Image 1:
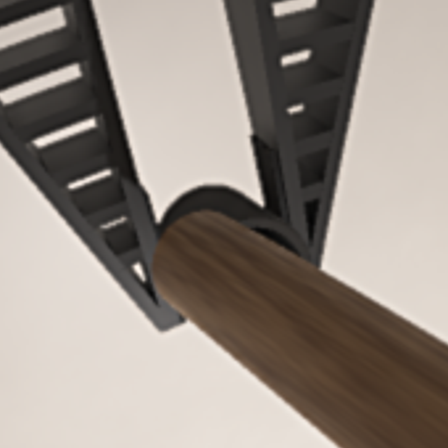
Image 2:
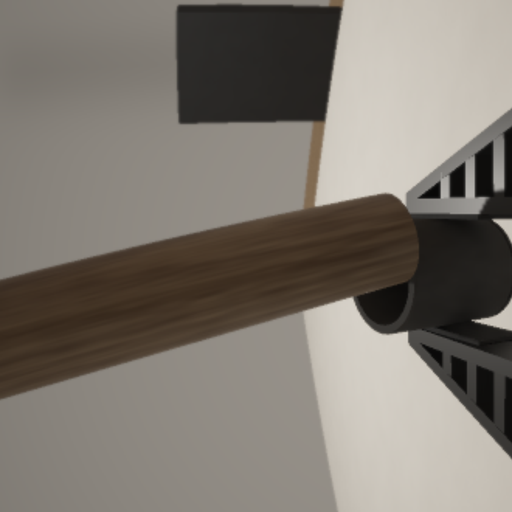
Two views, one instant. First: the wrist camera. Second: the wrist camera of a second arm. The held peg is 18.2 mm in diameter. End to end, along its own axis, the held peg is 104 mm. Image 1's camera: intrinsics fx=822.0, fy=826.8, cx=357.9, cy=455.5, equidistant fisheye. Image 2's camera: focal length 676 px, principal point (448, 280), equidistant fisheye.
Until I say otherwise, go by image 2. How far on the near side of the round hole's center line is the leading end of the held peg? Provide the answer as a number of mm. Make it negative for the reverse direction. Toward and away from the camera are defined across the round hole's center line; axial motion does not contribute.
9.0

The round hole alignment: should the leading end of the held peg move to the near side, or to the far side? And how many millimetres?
far side, 9.0 mm

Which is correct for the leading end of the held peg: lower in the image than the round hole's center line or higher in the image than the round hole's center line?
higher

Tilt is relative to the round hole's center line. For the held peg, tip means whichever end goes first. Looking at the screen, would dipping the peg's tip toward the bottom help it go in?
Yes

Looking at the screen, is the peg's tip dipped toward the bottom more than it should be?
No

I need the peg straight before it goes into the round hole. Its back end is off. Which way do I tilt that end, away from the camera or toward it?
Toward the camera.

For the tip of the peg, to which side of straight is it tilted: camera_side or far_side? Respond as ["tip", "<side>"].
["tip", "camera_side"]

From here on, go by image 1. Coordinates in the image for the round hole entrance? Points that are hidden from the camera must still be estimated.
(252, 280)

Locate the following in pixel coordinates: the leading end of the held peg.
(199, 261)

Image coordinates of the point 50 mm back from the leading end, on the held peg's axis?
(362, 375)

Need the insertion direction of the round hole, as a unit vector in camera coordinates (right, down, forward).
[-0.42, -0.49, 0.77]

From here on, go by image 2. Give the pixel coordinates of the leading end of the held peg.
(391, 238)

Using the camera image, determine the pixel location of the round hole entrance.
(379, 277)

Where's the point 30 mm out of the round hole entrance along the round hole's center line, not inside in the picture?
(250, 291)

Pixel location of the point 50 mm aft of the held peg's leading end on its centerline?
(145, 300)

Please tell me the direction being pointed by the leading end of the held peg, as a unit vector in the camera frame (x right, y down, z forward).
[0.78, -0.23, 0.58]

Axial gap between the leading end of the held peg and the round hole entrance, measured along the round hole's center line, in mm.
2.7 mm

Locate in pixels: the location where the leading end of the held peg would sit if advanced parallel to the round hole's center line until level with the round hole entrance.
(402, 237)

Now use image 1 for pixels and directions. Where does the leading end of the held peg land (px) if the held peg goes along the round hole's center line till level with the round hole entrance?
(196, 257)

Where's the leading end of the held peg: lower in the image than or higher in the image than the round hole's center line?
higher

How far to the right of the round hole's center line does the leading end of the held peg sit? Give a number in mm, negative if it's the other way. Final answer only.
-10.3

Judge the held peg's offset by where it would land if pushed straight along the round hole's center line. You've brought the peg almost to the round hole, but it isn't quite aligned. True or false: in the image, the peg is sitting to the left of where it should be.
True
